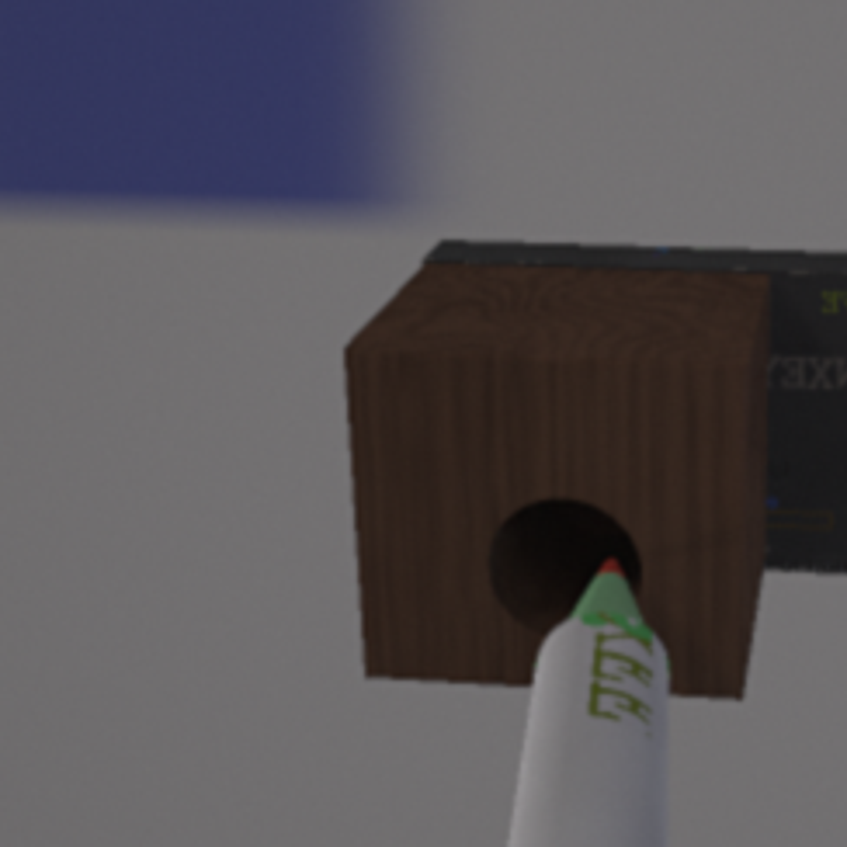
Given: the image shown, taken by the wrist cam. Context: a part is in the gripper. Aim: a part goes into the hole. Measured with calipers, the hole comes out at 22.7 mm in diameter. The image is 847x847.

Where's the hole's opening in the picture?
(564,570)

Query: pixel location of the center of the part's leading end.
(611,564)

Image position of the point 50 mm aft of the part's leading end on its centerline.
(596,752)

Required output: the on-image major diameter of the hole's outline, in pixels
156 px

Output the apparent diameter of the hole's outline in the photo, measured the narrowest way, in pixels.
139 px

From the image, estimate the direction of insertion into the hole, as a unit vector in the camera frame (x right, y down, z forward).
[0.12, -0.31, 0.94]

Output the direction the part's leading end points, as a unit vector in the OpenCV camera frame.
[0.00, -0.32, 0.95]

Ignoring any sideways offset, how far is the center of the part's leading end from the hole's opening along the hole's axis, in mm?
0.2 mm

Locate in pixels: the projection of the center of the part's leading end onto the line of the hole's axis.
(564,570)

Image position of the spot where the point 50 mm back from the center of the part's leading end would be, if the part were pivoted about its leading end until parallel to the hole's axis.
(545,749)

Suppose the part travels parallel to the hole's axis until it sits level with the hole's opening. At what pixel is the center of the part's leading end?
(611,563)

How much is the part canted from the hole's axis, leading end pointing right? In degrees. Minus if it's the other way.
-6

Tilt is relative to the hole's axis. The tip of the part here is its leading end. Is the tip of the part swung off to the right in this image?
No.

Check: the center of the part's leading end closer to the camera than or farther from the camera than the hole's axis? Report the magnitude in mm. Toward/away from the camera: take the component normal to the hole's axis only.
closer, 3.7 mm

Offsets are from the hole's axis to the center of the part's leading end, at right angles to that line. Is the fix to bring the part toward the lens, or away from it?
Away from the lens, 3.7 mm.

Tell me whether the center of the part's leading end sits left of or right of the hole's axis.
right

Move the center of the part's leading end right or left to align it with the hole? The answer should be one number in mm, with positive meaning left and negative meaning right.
6.0
